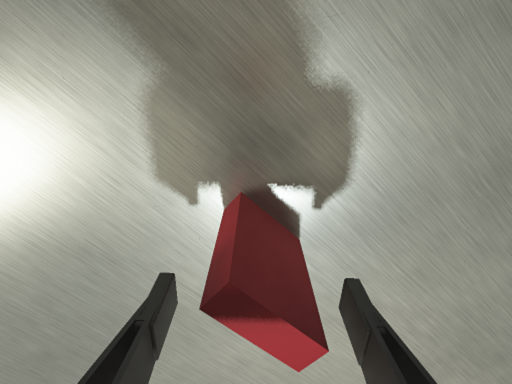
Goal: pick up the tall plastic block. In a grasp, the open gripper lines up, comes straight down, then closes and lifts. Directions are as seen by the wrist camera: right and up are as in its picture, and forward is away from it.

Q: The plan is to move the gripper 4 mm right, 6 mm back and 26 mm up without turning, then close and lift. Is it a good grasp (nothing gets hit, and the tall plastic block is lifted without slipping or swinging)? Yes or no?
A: No

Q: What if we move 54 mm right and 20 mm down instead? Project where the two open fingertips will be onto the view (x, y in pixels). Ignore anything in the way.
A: (297, 332) and (460, 336)

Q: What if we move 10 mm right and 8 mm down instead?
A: (198, 306) and (362, 310)

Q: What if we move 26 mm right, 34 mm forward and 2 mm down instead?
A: (238, 271) and (366, 275)

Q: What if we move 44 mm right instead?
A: (275, 288) and (438, 293)
